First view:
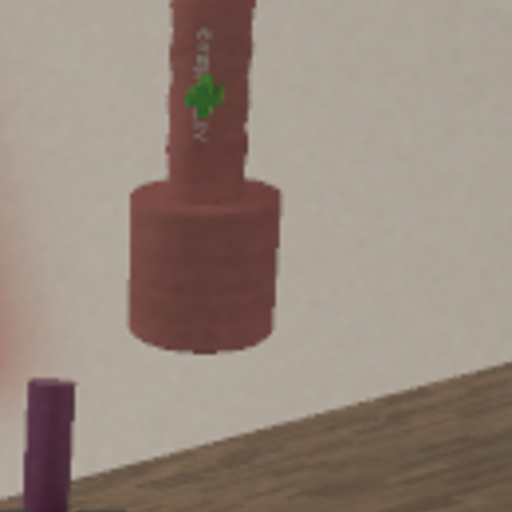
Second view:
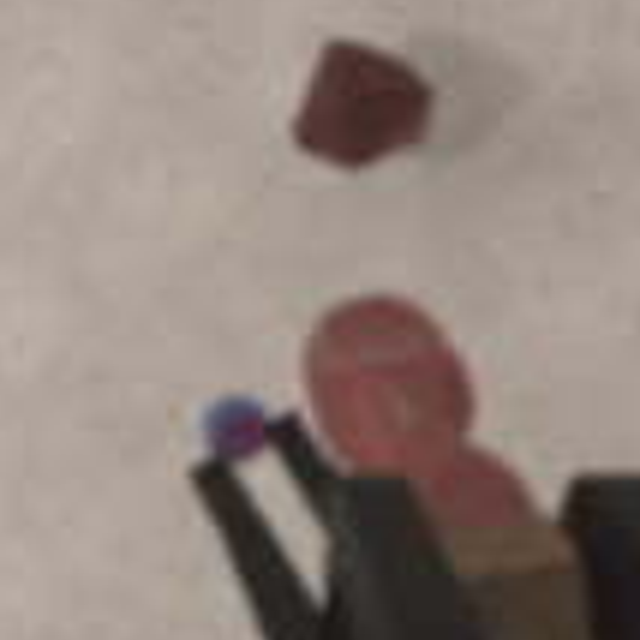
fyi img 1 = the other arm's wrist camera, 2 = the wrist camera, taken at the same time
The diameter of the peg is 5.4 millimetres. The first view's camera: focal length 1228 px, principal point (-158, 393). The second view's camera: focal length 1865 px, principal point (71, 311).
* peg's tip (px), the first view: (51, 381)
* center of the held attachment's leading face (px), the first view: (199, 328)
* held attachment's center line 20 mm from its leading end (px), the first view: (206, 153)
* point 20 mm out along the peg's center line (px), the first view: (61, 204)
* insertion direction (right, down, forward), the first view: [-0.03, 0.99, 0.15]
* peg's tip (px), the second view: (240, 437)
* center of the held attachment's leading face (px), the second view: (375, 365)
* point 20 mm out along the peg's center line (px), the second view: (242, 441)
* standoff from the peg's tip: 6.6 mm
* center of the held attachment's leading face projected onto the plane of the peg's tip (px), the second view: (370, 366)
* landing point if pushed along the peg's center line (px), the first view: (195, 385)
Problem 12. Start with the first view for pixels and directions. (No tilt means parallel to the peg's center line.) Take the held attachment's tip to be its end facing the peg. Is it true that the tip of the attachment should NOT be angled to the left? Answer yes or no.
no
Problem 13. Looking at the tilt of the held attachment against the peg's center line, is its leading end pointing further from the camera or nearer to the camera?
further
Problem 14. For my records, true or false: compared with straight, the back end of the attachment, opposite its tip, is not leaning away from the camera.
True
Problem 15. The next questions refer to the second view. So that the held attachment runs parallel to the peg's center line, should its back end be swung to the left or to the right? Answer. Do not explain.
left
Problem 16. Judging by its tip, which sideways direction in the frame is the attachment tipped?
Left
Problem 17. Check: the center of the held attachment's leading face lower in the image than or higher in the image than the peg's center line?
higher
